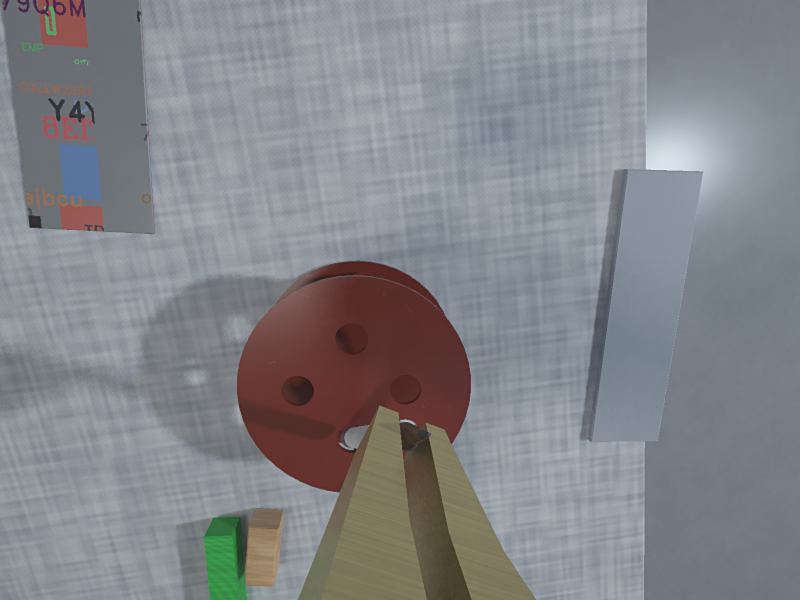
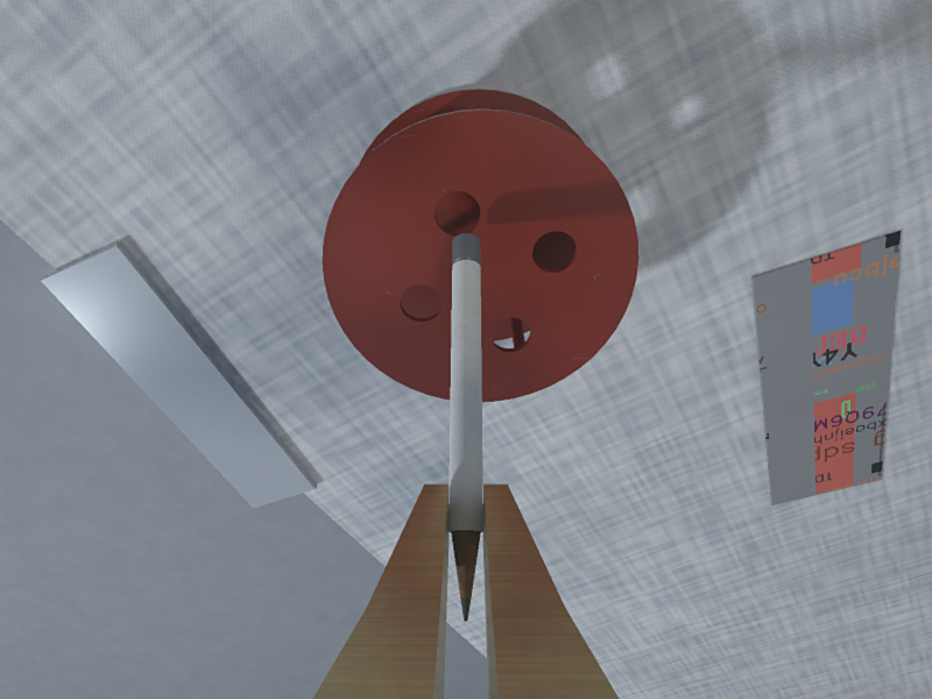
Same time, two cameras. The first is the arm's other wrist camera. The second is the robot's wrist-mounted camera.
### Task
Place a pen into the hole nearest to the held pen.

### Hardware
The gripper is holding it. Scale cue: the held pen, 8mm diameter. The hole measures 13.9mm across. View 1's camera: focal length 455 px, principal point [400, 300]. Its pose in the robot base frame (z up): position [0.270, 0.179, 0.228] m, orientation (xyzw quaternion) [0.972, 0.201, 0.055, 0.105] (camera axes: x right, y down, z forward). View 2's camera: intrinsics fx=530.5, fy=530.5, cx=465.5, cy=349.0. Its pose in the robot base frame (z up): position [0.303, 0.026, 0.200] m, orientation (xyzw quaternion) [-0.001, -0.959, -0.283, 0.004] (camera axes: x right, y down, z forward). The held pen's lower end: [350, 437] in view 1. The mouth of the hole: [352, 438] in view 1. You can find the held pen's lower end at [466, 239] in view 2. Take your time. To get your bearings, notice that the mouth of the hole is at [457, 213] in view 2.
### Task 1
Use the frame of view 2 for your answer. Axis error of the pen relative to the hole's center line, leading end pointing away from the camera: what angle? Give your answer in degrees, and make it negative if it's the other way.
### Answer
-32
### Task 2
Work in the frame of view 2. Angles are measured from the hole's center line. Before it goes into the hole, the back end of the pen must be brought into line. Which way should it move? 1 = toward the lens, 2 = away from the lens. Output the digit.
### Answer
1
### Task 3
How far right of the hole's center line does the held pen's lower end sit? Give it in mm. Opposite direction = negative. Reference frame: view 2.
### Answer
+2.6
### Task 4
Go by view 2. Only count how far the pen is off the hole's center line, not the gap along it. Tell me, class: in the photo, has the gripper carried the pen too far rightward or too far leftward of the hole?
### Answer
It has carried it too far rightward.
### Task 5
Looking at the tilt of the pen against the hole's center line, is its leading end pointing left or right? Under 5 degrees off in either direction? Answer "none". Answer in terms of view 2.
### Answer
none
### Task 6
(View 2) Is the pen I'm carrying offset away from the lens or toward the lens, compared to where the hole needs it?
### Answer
It's offset away from the lens.
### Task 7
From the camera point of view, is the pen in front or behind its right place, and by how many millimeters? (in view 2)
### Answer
Behind, 4.7 mm
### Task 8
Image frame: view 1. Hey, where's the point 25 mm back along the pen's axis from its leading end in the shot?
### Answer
[361, 437]
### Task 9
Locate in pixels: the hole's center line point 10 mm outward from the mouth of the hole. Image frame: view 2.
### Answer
[457, 225]
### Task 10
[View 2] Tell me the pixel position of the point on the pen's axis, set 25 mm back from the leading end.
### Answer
[466, 314]
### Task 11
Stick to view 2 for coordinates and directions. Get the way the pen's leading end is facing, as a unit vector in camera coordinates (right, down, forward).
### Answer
[0.00, -0.91, 0.42]
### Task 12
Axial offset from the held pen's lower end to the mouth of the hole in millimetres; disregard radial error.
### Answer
8.4 mm
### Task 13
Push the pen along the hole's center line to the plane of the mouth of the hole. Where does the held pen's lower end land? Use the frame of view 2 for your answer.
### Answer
[466, 228]
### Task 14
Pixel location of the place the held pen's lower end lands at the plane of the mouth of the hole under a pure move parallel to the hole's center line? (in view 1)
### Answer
[350, 428]
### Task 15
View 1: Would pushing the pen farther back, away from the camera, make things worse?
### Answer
No
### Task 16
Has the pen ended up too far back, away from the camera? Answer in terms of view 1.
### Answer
No
